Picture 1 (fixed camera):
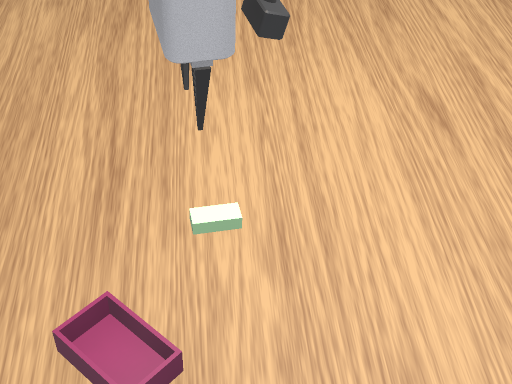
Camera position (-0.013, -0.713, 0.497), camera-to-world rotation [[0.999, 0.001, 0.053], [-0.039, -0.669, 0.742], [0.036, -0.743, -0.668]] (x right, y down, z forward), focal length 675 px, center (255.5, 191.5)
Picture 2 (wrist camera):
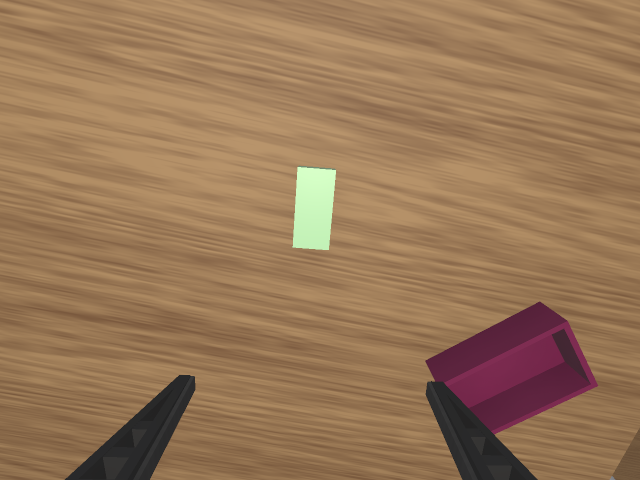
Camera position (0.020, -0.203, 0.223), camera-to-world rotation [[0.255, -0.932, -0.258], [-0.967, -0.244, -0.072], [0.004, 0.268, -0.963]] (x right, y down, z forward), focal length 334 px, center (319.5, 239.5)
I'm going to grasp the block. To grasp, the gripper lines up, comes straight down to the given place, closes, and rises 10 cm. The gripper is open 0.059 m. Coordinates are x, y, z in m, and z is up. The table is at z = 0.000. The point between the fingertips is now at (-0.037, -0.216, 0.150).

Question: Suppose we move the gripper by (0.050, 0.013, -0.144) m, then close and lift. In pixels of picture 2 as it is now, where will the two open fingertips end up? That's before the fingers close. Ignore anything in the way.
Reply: (268, 156) and (361, 159)

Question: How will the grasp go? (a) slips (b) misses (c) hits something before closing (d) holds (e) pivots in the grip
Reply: b

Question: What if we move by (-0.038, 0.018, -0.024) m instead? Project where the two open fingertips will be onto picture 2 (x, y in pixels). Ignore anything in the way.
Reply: (150, 413) and (319, 417)

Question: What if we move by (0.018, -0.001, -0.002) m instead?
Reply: (214, 316) and (451, 322)

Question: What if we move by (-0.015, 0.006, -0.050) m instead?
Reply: (218, 325) and (362, 329)

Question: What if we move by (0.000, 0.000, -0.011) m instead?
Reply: (209, 356) and (414, 361)

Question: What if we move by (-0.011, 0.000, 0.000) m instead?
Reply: (189, 415) and (412, 420)

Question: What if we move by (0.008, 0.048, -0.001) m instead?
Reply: (5, 310) and (250, 316)

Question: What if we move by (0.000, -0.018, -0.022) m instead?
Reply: (276, 347) and (458, 352)
